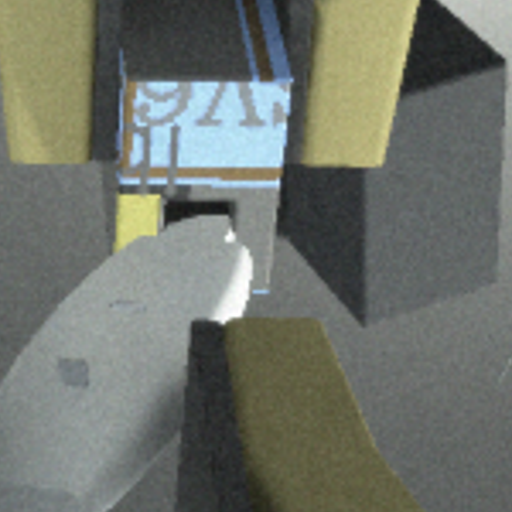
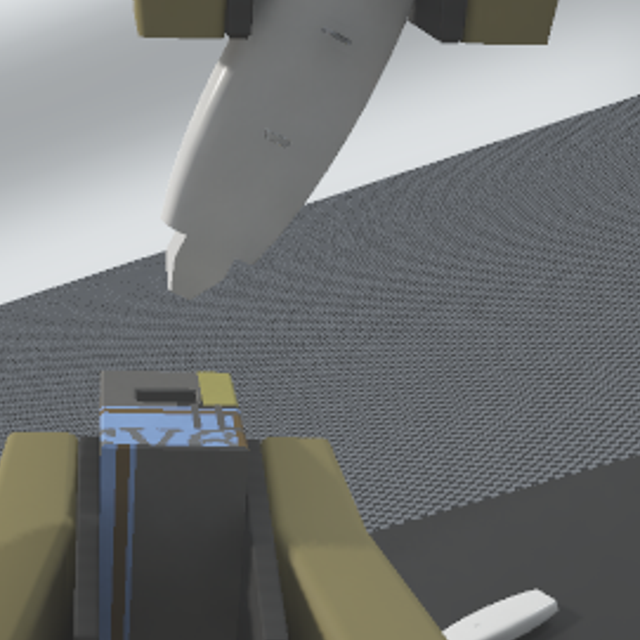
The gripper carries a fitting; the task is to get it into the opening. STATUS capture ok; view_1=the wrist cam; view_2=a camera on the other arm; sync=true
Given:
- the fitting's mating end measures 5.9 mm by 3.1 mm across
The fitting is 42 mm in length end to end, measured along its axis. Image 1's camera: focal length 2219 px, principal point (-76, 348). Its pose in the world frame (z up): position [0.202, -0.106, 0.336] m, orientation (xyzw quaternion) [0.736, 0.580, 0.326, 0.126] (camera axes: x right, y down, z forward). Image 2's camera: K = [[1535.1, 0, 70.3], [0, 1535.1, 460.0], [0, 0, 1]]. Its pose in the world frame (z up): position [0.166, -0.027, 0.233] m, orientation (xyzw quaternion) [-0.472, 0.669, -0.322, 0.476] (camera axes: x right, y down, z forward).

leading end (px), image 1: (217, 221)
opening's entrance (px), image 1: (199, 218)
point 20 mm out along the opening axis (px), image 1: (218, 339)
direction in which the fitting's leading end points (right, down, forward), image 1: [0.45, -0.55, 0.70]
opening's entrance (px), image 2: (166, 395)
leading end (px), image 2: (178, 293)
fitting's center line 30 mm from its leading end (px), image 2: (324, 24)
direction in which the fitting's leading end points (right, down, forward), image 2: [-0.45, 0.84, 0.31]
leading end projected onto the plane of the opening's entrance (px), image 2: (172, 424)
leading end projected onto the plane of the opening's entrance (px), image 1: (203, 138)
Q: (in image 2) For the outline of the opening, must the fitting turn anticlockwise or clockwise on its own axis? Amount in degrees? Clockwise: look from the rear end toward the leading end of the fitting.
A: clockwise, 13°
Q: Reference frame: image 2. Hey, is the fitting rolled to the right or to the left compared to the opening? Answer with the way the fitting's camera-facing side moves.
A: right
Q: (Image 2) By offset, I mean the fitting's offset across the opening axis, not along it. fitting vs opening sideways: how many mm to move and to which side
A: 1 mm, left
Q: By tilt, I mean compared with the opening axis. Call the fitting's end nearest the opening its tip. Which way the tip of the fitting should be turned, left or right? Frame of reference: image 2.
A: It should be turned to the right.
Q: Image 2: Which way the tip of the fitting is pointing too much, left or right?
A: It points too much to the left.
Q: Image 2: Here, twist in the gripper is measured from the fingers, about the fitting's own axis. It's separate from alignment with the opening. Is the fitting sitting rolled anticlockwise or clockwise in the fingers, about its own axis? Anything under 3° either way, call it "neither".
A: anticlockwise
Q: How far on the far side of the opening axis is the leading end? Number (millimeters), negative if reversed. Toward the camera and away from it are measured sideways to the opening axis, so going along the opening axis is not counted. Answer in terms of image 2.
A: -9
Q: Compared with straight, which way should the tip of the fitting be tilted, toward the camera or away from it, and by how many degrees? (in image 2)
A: Away from the camera, 4°
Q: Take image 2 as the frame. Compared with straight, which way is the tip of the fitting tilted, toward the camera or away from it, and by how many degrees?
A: Toward the camera, 4°
